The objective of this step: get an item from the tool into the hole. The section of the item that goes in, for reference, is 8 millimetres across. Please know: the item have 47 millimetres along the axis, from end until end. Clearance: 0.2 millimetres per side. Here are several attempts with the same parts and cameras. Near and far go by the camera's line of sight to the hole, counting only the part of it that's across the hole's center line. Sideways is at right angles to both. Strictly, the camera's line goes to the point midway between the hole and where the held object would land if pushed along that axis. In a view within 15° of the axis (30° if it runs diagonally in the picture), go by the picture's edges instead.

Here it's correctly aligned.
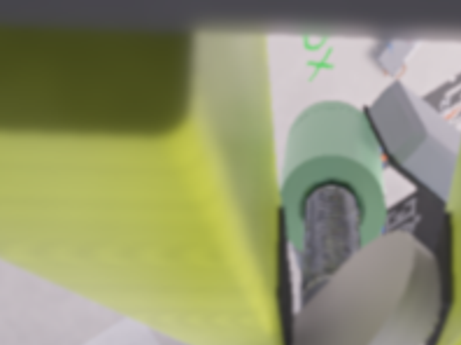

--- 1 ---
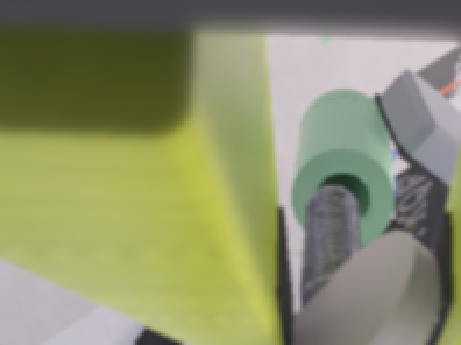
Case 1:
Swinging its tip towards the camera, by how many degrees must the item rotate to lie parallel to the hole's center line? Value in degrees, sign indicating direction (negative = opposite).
3.1

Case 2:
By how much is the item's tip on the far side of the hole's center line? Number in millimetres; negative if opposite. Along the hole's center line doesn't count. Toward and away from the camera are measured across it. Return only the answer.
-1.3

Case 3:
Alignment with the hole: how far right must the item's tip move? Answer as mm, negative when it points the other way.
1.6
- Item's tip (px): (332, 211)
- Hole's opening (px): (343, 201)
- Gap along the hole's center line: 6.1 mm

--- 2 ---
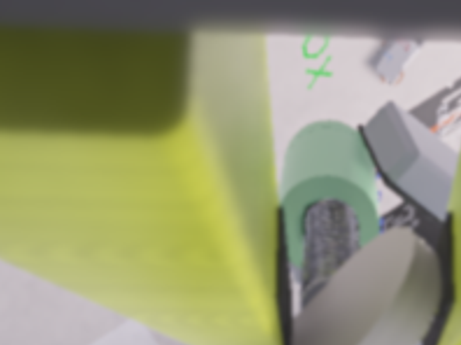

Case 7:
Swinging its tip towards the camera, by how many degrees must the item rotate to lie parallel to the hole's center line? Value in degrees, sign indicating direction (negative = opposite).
3.5

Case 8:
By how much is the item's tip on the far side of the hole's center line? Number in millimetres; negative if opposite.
-1.9

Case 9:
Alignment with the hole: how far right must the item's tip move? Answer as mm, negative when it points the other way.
-0.7
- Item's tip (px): (332, 224)
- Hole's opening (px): (327, 228)
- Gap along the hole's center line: 2.6 mm

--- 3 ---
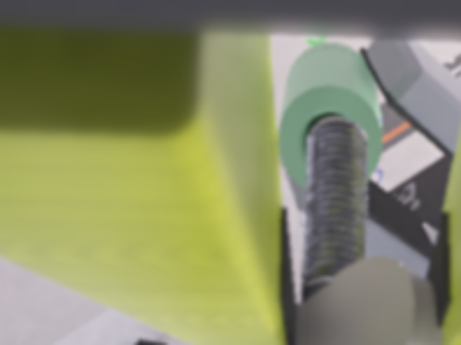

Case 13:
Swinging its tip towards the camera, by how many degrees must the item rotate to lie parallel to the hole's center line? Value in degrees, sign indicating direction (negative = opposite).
-21.4

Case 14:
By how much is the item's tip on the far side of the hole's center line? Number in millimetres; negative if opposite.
-5.0

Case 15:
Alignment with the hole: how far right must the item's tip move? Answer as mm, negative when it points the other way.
-1.1
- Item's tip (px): (338, 140)
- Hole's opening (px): (330, 143)
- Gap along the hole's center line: 13.3 mm

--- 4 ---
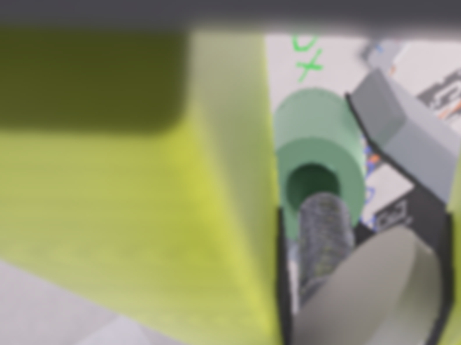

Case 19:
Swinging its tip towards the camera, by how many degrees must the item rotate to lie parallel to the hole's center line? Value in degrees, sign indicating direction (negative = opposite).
1.7

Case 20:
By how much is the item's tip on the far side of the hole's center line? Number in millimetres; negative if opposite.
2.1

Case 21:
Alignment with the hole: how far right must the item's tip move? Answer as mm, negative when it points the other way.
-1.8
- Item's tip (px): (324, 219)
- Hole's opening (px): (313, 193)
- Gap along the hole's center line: 4.1 mm

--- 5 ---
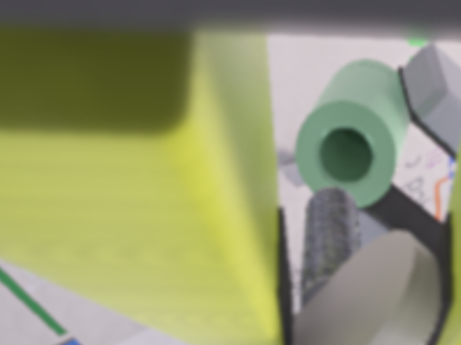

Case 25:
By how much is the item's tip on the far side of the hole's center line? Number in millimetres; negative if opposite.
3.6
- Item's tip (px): (332, 211)
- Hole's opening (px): (345, 157)
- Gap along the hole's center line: 11.2 mm

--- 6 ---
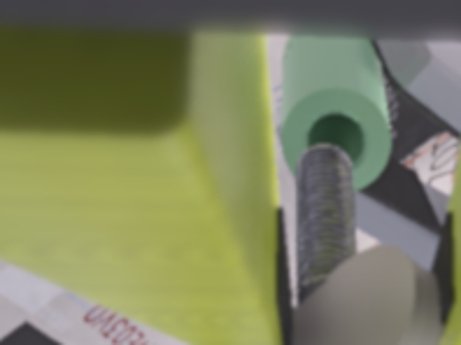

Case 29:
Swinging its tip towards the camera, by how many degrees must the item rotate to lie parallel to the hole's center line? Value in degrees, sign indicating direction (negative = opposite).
-2.4

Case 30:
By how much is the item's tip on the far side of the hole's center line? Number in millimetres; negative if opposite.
-0.3

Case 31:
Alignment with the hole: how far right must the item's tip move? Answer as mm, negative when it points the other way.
1.9
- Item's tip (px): (324, 169)
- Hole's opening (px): (336, 144)
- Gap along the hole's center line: 6.9 mm

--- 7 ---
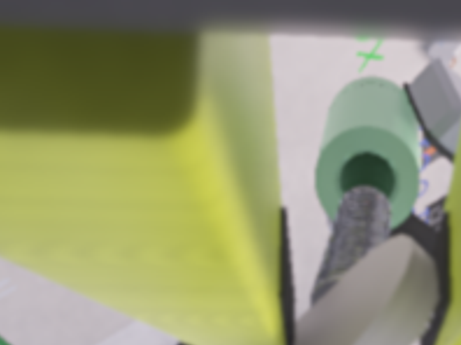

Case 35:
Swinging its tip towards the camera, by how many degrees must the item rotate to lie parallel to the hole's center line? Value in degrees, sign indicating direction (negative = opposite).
-0.4

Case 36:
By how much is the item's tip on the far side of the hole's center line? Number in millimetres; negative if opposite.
2.2
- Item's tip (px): (365, 212)
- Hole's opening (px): (367, 182)
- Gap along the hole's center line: 5.4 mm
